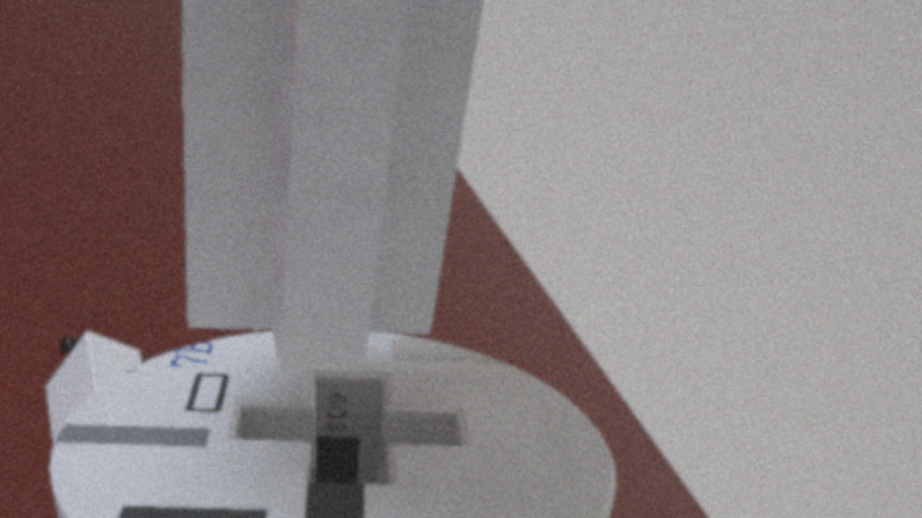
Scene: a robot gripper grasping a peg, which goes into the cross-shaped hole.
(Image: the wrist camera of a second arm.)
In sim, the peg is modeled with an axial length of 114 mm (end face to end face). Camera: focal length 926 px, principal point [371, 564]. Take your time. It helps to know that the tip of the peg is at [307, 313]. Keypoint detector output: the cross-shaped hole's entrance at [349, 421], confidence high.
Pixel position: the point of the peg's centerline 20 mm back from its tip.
[317, 178]
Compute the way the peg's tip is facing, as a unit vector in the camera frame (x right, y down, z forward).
[-0.11, 0.77, 0.63]
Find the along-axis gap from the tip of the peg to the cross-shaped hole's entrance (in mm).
17.1
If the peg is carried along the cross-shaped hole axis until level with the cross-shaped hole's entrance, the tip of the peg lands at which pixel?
[307, 413]
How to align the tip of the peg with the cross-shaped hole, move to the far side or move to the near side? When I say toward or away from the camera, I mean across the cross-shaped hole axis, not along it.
near side
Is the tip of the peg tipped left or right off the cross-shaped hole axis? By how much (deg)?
4° left
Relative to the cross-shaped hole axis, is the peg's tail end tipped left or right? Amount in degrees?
4° right
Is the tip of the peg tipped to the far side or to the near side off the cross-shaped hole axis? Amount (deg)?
3° to the far side
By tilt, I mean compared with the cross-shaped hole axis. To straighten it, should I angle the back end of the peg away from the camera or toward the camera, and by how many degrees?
Away from the camera, 3 degrees
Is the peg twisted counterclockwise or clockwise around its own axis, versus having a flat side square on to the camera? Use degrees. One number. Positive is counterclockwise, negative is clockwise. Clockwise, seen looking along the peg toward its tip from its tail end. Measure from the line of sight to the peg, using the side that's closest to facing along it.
8
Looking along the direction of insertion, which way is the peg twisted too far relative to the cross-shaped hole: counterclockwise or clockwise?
counterclockwise
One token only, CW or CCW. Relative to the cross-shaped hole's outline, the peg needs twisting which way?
CW
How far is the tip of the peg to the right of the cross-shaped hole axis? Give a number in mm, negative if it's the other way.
-6.9
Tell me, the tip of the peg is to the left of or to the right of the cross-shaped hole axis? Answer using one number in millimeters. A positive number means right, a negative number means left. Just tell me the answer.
-6.9
